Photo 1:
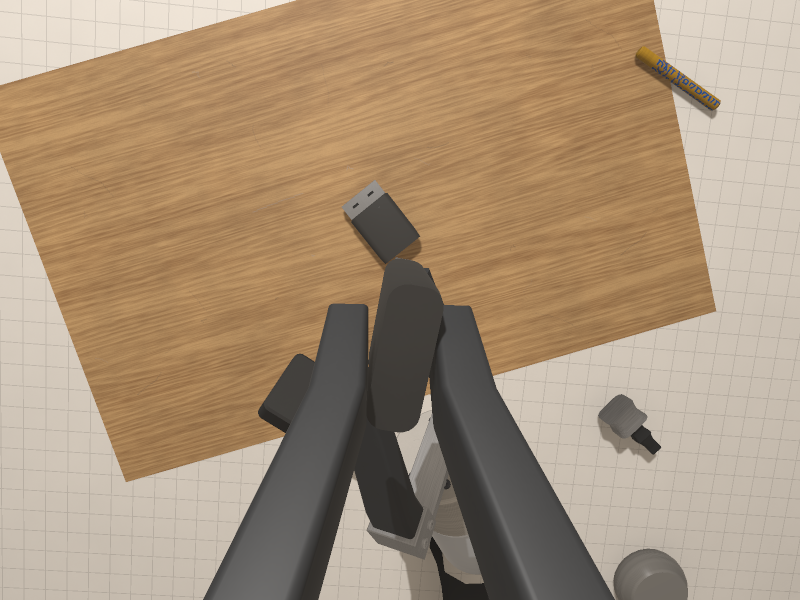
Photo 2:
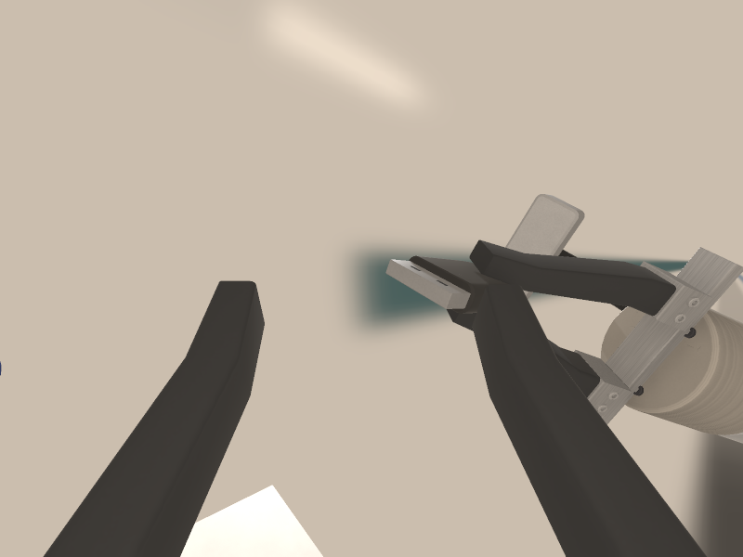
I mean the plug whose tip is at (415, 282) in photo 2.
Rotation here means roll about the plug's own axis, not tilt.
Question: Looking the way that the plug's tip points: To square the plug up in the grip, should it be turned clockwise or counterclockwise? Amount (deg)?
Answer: counterclockwise, 10 deg
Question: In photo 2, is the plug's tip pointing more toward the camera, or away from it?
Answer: toward
